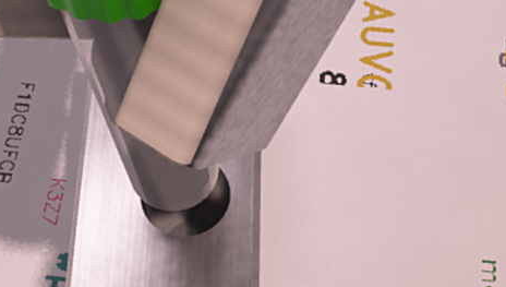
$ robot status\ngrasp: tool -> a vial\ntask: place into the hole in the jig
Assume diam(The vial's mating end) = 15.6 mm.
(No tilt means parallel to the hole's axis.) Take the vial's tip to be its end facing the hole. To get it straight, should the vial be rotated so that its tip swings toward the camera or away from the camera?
Toward the camera
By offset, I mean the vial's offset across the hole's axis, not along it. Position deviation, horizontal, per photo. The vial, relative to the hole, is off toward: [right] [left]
Left
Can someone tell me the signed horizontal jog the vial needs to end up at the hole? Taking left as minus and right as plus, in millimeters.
+1 mm
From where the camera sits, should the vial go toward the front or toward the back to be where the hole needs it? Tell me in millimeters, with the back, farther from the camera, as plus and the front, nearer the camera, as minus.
-1 mm
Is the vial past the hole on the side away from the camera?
Yes
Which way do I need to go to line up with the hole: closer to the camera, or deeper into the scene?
Closer to the camera.
